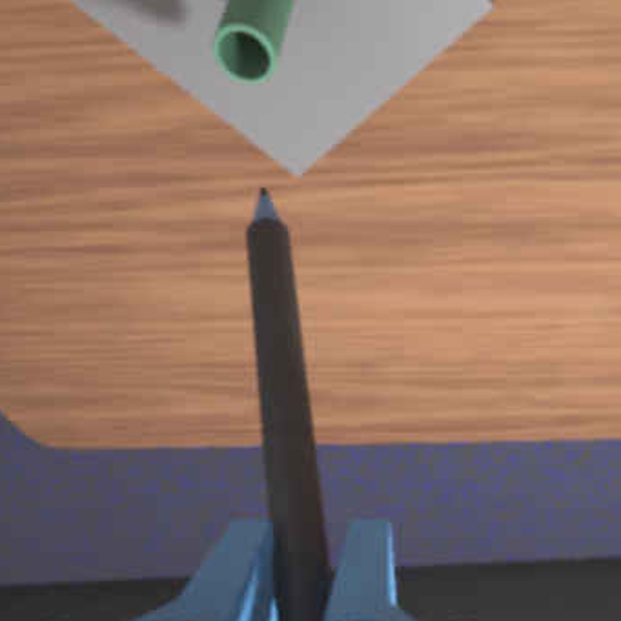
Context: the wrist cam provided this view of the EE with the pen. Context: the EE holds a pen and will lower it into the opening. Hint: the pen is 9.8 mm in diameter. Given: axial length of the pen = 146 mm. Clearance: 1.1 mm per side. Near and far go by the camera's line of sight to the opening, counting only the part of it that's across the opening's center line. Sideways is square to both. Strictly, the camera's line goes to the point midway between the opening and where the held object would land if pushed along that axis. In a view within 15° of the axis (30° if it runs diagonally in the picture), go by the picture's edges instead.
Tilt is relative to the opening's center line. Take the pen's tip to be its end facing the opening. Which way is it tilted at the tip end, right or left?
left
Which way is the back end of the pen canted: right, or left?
It's canted right.
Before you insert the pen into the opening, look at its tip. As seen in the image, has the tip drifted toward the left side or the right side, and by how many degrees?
The left side, 12 degrees
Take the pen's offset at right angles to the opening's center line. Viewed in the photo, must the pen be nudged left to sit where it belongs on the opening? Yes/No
Yes
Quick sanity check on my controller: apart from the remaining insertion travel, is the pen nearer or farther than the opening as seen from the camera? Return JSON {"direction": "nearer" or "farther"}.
{"direction": "farther"}
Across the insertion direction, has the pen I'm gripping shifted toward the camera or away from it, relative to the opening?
It has shifted away from the camera.
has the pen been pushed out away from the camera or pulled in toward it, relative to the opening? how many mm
pushed out away from the camera, 14.2 mm
